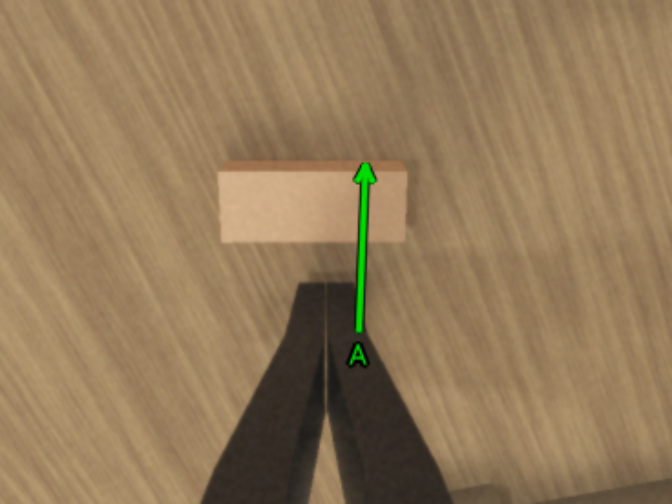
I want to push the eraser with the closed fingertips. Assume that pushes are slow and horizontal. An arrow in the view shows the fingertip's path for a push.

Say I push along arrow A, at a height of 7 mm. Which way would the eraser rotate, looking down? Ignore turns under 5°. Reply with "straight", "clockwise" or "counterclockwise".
counterclockwise
